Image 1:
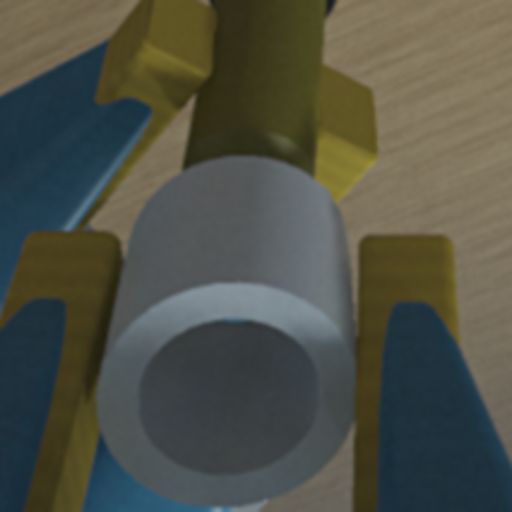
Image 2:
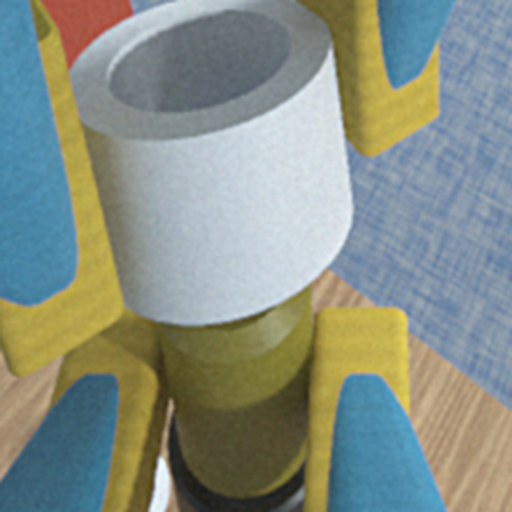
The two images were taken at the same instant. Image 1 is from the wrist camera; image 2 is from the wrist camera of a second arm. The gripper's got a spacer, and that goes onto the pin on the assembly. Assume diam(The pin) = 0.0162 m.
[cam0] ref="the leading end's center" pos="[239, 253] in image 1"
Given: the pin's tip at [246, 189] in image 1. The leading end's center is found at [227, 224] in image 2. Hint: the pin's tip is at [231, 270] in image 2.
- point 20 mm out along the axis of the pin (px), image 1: [223, 369]
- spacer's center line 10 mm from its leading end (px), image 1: [234, 325]
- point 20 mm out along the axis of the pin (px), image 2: [216, 142]
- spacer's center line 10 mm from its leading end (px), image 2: [213, 135]
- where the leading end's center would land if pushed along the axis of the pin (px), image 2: [233, 270]
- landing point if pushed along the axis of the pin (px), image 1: [247, 190]

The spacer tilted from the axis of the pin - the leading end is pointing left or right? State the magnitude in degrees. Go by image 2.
2 deg right

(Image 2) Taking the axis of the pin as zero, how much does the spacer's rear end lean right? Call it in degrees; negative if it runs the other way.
-2

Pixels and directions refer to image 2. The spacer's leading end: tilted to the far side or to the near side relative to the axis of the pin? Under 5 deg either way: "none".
near side

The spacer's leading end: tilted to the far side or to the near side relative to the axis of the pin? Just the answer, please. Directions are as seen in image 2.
near side
